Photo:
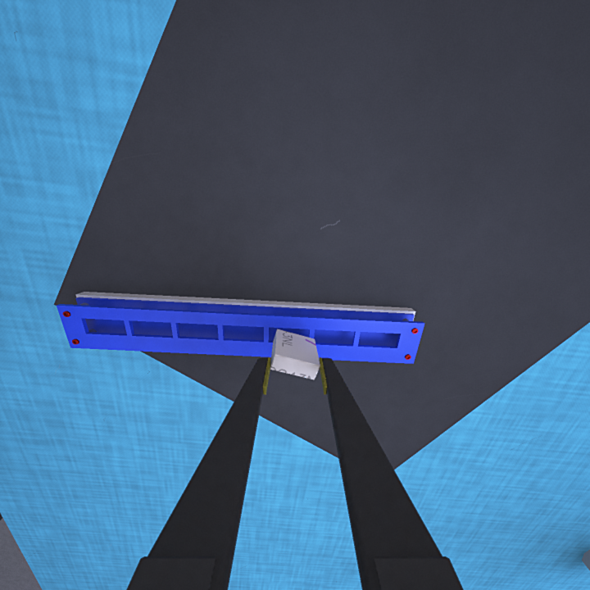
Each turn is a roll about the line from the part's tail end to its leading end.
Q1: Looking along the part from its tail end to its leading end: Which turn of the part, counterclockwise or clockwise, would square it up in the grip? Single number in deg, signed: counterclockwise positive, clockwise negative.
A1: 17.8

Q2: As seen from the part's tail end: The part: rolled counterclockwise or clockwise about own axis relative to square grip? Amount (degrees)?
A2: clockwise, 17.8 degrees

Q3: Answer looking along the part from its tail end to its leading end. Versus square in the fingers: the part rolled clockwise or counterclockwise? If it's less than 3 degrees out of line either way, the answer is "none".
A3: clockwise
